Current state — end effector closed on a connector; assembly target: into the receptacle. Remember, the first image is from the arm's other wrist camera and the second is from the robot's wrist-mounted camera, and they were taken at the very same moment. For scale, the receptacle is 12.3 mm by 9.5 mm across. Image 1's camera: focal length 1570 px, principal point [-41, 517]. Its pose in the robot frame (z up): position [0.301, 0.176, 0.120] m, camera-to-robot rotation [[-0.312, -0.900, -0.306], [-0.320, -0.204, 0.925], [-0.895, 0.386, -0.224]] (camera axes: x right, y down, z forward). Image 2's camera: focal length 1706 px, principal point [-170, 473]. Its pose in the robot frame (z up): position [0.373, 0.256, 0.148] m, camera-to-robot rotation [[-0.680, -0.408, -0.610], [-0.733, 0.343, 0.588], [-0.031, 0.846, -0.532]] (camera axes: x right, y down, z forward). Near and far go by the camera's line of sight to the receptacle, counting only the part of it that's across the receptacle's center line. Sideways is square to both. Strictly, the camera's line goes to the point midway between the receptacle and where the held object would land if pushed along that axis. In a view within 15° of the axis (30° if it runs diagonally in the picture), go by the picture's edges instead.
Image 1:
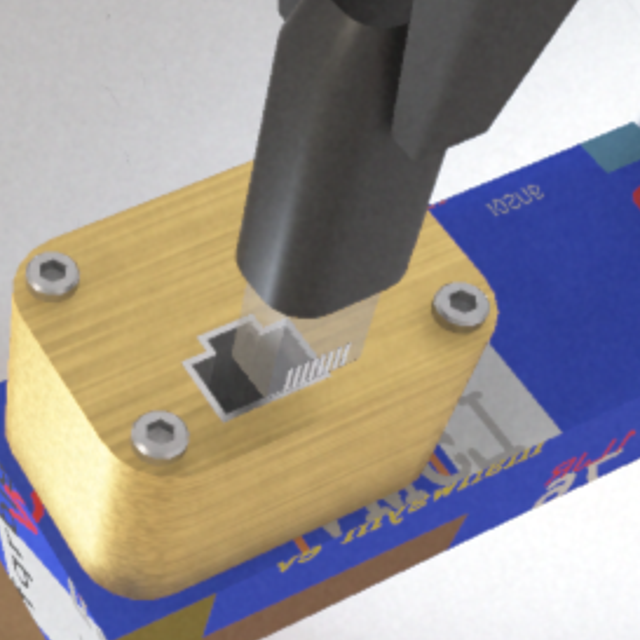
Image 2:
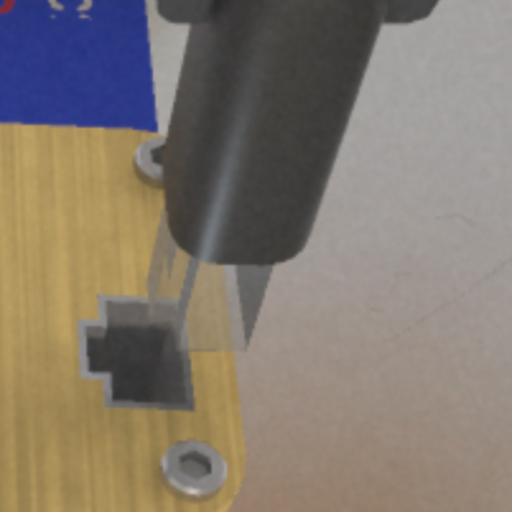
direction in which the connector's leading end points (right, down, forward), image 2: [0.02, 0.53, 0.85]
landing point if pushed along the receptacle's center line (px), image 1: [282, 397]
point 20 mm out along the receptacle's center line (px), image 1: [290, 252]
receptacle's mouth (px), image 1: [256, 369]
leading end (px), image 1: [295, 358]
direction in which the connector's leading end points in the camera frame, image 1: [0.02, 0.53, 0.85]
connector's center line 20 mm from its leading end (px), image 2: [244, 161]
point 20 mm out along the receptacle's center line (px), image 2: [187, 220]
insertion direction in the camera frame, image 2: [-0.03, 0.53, 0.85]
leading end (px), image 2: [205, 304]
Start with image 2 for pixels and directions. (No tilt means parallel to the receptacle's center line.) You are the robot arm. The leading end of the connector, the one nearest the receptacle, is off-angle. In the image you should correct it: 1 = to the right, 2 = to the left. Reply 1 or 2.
2
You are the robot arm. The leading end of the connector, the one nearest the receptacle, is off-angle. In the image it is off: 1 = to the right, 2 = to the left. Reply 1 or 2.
1
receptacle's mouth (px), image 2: [145, 351]
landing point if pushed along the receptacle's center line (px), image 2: [189, 349]
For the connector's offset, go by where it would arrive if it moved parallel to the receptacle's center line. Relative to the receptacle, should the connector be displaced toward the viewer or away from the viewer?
Toward the viewer
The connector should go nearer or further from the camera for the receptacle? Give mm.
Nearer, 2.0 mm.
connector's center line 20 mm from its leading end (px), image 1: [330, 226]
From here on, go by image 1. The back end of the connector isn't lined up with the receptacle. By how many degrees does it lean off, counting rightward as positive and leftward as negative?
-2°
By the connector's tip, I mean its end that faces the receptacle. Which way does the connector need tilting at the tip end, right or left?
Left
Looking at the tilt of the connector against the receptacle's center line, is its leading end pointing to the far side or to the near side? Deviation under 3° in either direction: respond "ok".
ok
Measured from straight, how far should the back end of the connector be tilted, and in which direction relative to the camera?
2°, toward the camera
